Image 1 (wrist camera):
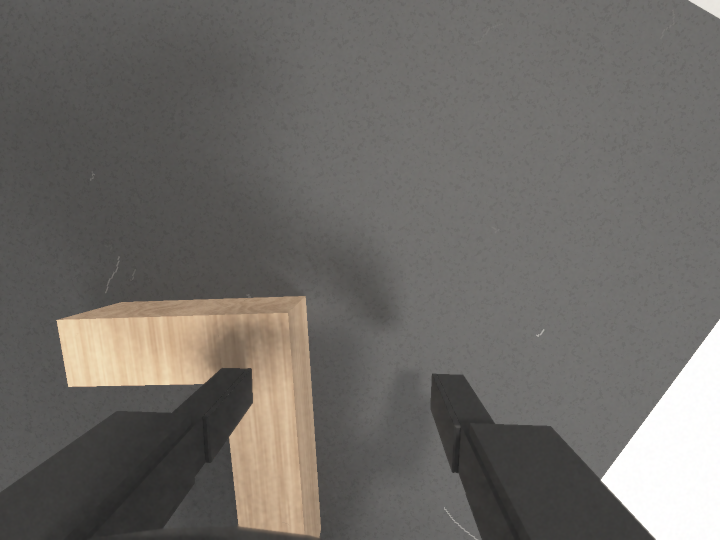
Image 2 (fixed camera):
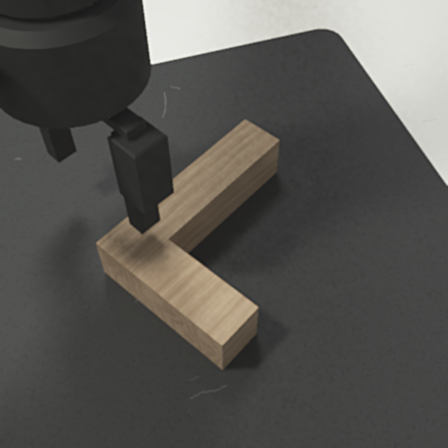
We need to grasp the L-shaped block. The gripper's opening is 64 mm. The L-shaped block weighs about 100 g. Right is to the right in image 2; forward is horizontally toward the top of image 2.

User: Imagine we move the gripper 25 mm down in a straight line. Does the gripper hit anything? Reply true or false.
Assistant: true
